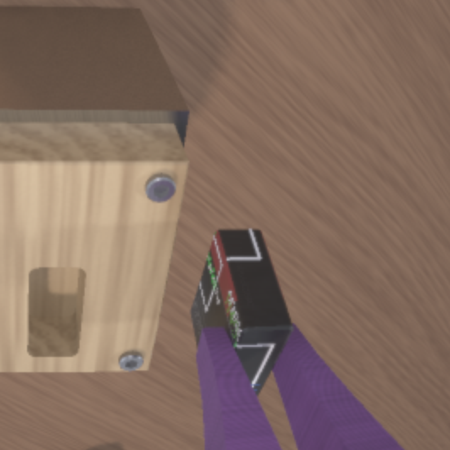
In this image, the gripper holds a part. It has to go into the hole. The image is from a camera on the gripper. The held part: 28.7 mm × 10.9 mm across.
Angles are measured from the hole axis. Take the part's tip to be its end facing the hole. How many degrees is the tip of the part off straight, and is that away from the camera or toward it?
5°, toward the camera

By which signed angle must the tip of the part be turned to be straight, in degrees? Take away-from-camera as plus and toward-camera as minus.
+5°

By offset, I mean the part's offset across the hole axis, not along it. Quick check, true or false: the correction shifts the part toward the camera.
False

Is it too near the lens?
Yes

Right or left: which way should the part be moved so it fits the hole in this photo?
left

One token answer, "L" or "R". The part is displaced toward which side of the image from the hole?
R

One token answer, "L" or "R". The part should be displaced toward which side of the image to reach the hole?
L

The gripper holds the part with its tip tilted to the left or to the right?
The tip is tilted to the right.

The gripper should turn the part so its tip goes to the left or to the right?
So the tip goes to the left.

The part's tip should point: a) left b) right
a
